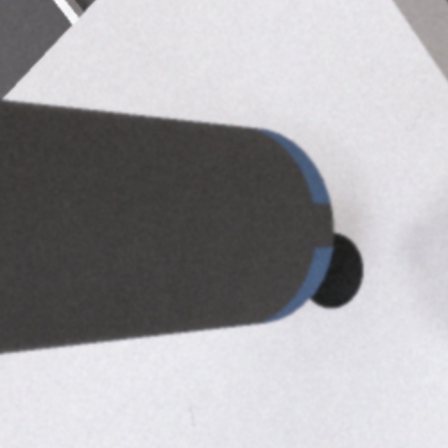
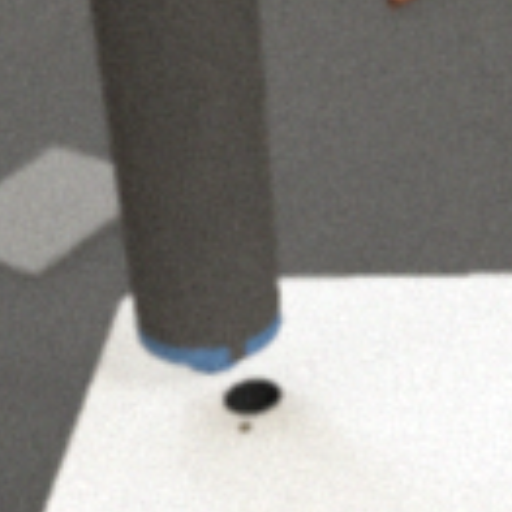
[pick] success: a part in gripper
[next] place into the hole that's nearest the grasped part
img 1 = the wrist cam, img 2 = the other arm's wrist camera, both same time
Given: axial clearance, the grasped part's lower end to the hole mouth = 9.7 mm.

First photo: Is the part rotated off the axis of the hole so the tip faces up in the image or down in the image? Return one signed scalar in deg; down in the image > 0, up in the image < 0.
-4
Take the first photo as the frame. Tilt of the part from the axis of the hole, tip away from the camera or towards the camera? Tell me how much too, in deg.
1° towards
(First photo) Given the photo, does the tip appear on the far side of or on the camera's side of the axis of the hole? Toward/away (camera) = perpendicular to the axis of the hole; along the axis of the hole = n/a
Camera's side
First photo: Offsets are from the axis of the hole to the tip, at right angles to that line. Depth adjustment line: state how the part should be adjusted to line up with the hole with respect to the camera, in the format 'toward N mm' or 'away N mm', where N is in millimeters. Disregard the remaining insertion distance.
away 1 mm
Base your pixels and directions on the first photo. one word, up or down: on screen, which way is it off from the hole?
up
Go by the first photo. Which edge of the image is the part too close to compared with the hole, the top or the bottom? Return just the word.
top
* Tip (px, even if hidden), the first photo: [289, 226]
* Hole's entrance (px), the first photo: [331, 270]
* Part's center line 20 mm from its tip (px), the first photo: [150, 226]
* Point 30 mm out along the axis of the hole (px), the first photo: [136, 261]
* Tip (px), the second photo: [213, 357]
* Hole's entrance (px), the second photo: [252, 396]
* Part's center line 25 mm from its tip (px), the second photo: [197, 210]
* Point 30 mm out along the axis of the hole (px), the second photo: [224, 231]
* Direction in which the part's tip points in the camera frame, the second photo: [0.02, 0.81, 0.59]
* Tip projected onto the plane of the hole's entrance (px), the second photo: [222, 408]
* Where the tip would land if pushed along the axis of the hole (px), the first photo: [343, 231]
